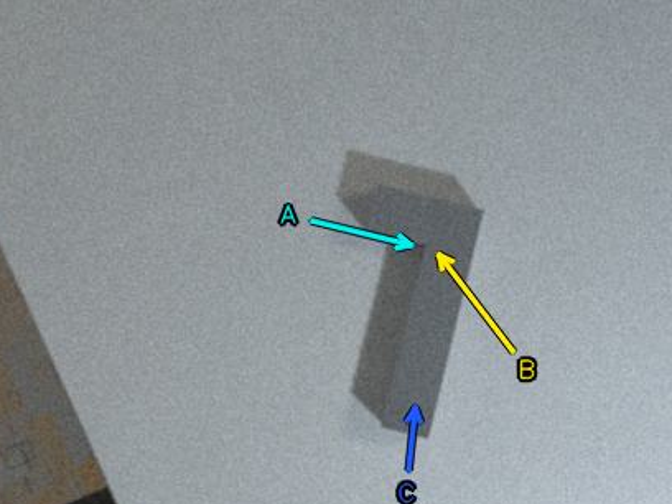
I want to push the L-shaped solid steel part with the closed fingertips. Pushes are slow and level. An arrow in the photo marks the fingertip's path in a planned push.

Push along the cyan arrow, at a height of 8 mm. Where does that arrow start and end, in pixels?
From (312, 220) to (410, 245)

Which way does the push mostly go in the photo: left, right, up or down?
right

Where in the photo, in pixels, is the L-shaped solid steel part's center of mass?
(426, 296)

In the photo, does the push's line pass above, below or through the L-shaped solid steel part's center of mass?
Above it

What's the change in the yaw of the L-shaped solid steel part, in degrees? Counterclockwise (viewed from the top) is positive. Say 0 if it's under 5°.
-19
